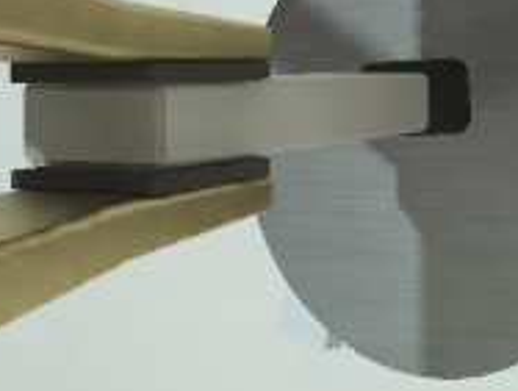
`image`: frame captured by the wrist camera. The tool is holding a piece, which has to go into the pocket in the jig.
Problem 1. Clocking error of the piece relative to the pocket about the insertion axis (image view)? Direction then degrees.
CW 3 deg
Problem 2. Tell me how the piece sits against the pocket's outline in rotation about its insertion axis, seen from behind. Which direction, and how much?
Clockwise, 3 degrees
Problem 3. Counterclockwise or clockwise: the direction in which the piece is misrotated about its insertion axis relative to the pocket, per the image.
clockwise
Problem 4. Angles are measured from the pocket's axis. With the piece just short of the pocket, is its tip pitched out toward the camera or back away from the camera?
Back away from the camera
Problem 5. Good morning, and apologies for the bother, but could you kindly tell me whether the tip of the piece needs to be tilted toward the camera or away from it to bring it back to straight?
Toward
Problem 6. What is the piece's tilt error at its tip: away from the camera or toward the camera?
The tip is off by 9° away from the camera.
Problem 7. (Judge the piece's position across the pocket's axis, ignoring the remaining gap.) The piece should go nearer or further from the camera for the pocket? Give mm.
Nearer, 4.9 mm.
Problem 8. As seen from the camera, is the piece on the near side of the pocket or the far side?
far
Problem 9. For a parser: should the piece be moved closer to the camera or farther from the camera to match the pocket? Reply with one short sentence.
It should be moved closer to the camera.
